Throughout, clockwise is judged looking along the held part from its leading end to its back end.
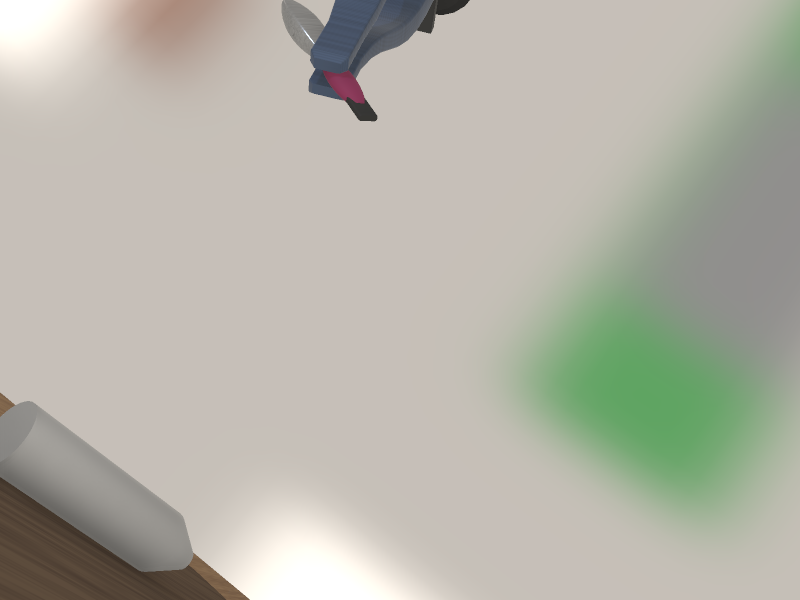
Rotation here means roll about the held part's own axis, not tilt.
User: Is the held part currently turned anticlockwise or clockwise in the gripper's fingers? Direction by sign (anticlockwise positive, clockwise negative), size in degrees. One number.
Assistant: -13
